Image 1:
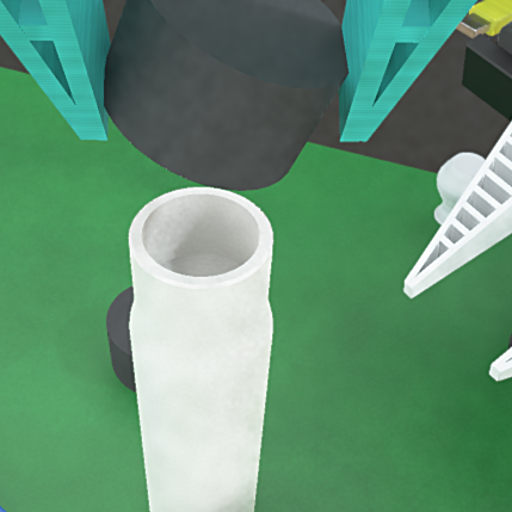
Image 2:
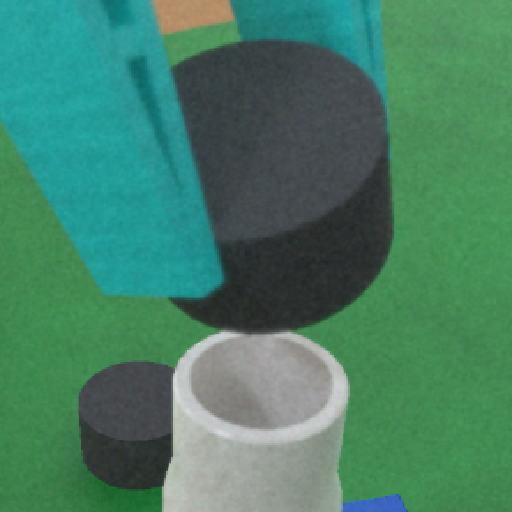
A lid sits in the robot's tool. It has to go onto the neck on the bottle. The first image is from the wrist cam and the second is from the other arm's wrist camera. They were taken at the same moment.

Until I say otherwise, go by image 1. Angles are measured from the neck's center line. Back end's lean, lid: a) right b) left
a

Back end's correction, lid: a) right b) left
b
